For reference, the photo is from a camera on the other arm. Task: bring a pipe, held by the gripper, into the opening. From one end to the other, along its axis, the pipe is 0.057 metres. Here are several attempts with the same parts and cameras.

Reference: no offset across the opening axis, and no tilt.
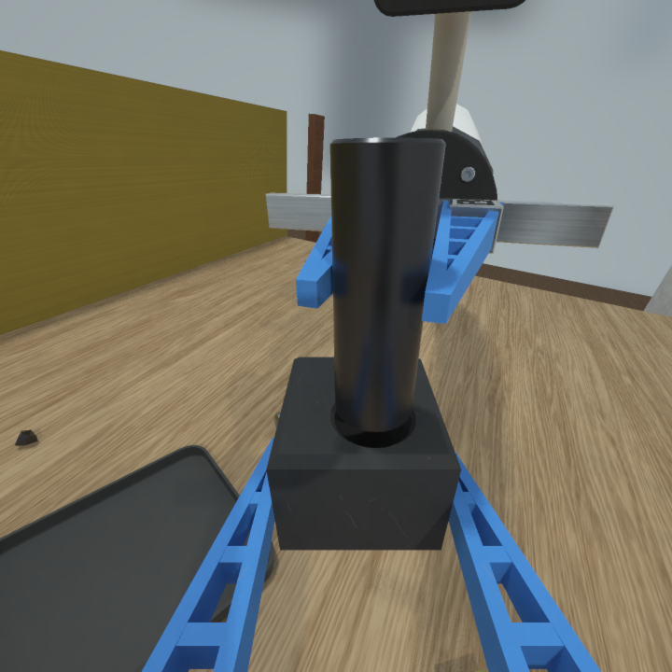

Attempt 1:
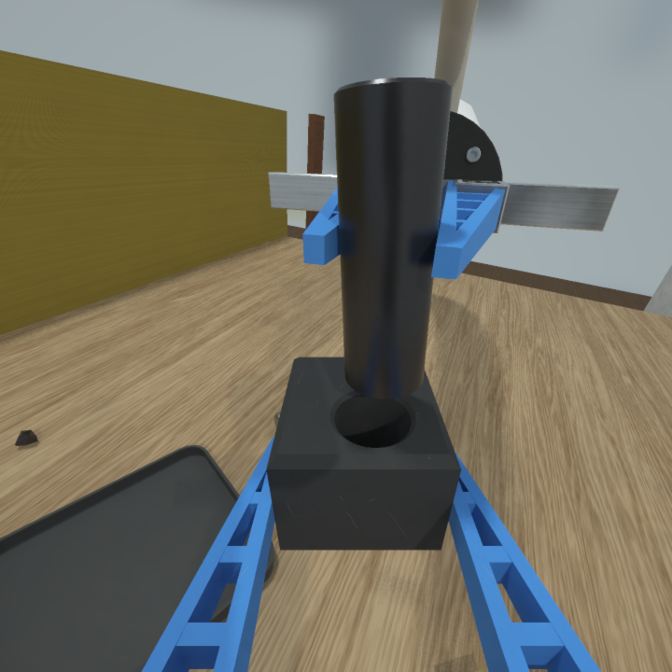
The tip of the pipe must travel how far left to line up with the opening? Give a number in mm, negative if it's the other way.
2.1
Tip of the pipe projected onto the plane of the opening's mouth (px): (381, 408)
